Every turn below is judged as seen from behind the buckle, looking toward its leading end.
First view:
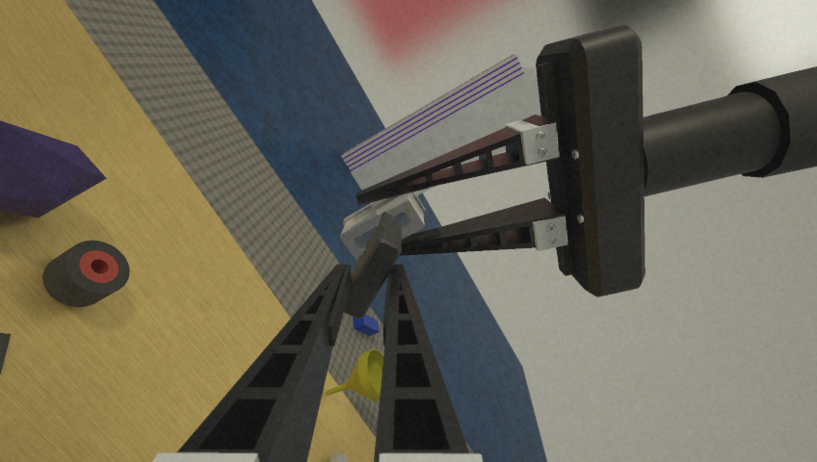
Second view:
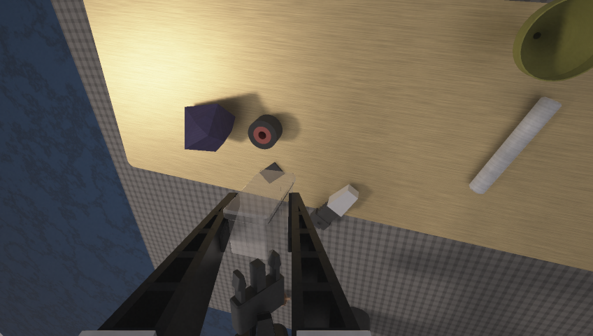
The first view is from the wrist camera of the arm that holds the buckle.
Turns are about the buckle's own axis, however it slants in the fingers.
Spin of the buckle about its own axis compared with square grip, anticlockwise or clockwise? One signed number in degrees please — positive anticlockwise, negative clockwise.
-29

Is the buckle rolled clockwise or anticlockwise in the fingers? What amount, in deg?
clockwise, 29 degrees
